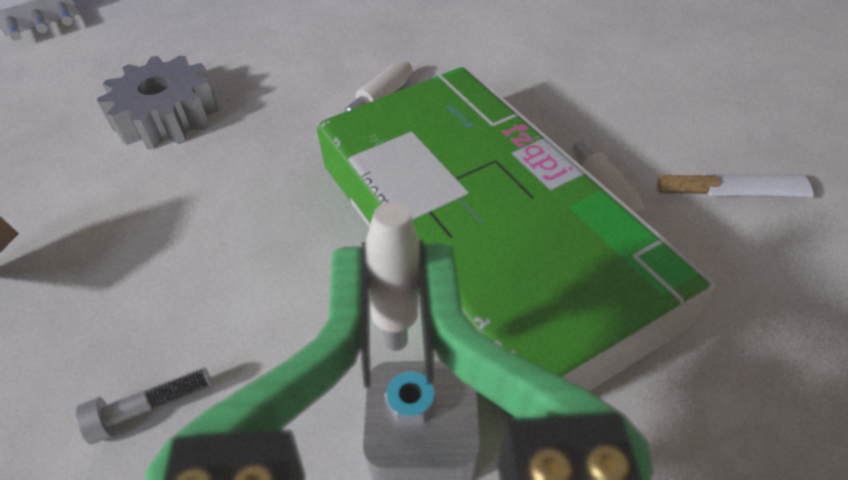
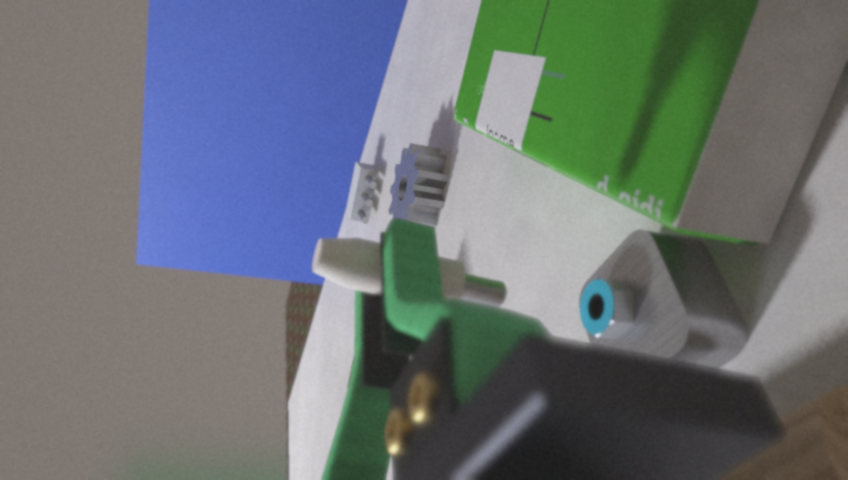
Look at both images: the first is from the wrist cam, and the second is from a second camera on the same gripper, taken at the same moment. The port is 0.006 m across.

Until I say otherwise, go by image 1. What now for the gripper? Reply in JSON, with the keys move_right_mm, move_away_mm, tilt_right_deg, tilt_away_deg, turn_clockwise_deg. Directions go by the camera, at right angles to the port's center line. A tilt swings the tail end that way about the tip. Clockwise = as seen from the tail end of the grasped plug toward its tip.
{"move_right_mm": 2.0, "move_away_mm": -2.3, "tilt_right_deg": -3, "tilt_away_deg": -4, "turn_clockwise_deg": 0}
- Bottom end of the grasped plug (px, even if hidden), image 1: [395, 342]
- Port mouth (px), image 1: [410, 393]
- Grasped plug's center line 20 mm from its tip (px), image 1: [394, 285]
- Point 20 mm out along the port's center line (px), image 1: [406, 353]
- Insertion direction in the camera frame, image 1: [0.03, 0.64, 0.77]
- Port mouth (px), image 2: [596, 306]
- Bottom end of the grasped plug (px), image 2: [502, 294]
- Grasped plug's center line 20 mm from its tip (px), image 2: [413, 275]
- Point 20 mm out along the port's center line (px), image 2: [513, 297]
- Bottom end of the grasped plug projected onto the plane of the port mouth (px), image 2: [587, 304]
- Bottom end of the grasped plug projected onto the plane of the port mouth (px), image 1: [401, 385]

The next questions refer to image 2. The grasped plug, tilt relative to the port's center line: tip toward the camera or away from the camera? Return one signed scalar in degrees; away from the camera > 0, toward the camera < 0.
-1

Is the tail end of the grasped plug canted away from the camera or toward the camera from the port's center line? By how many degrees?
1 degree away
